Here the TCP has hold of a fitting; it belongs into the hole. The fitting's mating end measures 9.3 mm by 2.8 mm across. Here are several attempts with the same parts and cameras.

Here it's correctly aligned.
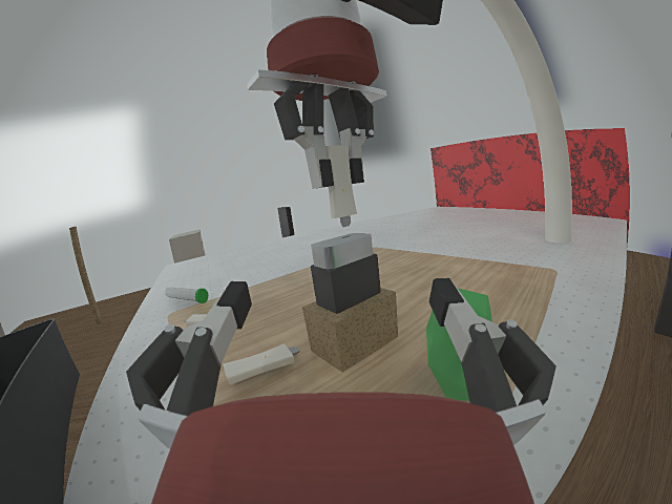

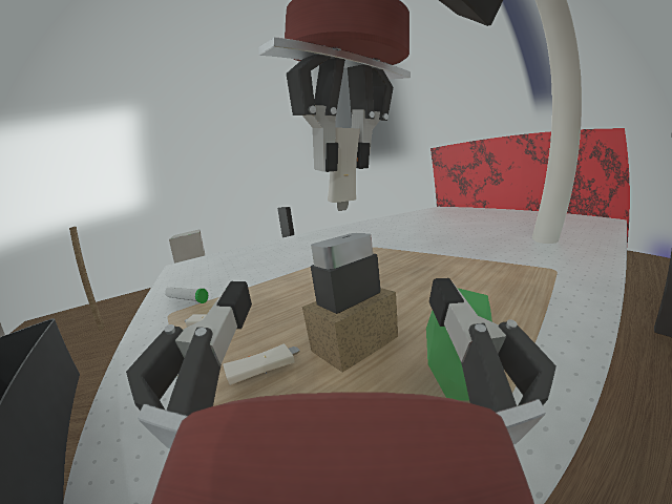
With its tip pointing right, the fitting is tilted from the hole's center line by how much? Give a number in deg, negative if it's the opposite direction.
-9
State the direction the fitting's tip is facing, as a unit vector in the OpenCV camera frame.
[-0.03, 0.89, 0.45]
